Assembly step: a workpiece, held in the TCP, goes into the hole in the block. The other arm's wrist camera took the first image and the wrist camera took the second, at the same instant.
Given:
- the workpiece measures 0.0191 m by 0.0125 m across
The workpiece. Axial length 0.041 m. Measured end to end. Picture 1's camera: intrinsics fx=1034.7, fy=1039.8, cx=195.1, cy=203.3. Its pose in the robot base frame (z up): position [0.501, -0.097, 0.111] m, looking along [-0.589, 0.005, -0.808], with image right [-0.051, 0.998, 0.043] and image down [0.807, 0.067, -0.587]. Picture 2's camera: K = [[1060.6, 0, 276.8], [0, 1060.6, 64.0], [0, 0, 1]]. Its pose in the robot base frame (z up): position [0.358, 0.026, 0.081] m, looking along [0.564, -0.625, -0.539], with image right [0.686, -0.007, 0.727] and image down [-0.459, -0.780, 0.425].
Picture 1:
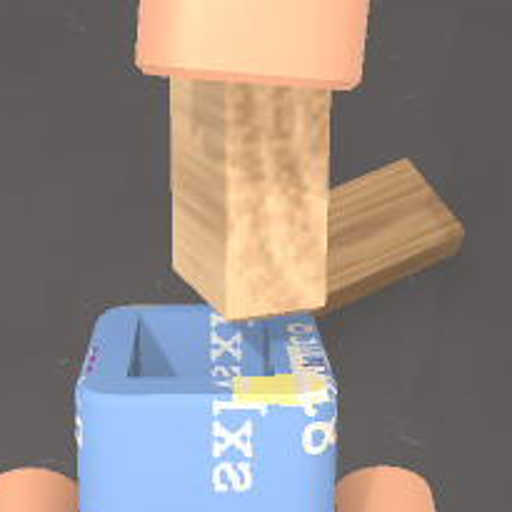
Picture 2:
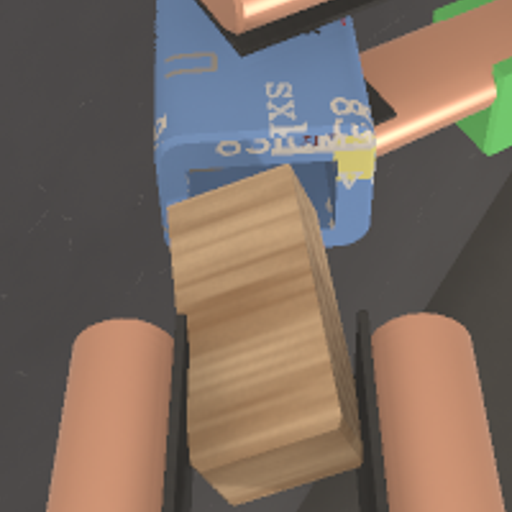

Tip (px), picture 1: (245, 292)
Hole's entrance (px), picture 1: (201, 342)
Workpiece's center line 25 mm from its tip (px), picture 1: (245, 92)
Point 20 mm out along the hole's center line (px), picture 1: (200, 180)
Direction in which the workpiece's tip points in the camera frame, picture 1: [0.01, 0.96, 0.27]
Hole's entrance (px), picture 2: (262, 200)
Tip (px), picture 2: (242, 204)
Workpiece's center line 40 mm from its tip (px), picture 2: (282, 457)
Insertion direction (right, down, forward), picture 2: [-0.08, -0.68, 0.73]
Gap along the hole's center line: 5 mm
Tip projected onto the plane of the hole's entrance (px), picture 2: (240, 178)
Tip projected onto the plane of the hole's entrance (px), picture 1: (245, 332)
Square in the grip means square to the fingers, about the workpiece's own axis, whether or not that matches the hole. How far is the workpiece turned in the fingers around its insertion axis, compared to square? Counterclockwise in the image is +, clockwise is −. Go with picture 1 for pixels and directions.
20°
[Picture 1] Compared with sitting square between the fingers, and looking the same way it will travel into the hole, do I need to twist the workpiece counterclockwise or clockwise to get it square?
clockwise
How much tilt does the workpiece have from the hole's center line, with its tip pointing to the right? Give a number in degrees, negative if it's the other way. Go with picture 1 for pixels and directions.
0
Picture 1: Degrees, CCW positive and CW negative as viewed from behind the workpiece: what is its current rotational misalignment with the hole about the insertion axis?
20°
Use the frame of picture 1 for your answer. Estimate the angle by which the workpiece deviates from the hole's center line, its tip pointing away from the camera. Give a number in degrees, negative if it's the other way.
4
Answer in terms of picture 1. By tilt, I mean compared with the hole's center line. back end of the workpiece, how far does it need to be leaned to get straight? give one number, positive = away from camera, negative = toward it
+4°
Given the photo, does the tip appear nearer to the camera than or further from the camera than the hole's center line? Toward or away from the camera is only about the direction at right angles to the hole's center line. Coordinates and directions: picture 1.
Further
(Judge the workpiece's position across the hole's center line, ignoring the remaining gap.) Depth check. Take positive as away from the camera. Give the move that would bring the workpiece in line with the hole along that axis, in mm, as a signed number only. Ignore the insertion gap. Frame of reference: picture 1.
-3
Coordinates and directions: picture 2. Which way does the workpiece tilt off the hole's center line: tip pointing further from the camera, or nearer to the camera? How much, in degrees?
0°
